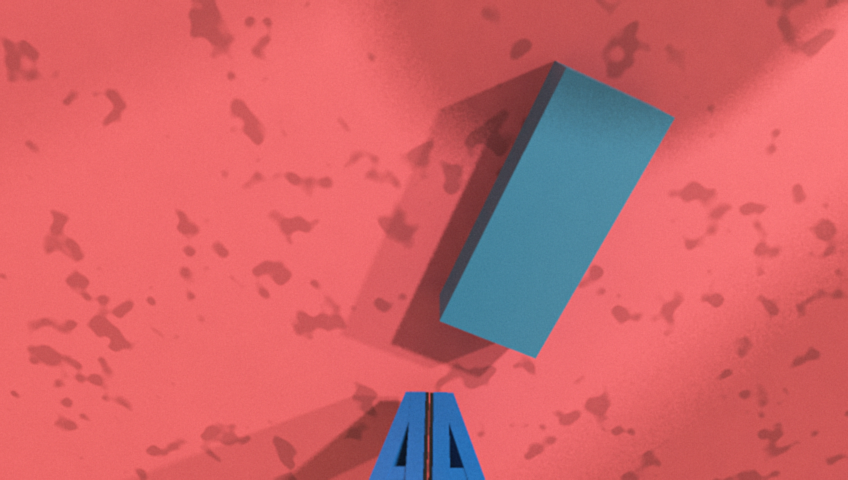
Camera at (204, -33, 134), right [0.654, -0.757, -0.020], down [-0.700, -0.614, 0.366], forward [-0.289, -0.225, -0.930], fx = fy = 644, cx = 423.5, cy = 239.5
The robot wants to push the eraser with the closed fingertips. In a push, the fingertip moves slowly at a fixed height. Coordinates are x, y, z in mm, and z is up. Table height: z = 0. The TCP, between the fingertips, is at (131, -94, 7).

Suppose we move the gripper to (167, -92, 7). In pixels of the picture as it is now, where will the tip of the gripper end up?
(527, 312)

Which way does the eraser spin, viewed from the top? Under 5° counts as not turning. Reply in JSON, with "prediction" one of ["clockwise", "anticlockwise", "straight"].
{"prediction": "anticlockwise"}
